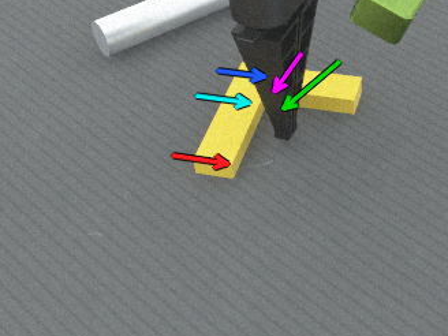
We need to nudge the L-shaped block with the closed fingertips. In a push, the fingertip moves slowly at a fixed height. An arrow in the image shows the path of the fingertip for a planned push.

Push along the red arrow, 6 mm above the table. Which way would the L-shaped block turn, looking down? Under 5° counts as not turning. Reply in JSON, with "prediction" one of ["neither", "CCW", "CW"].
{"prediction": "CCW"}
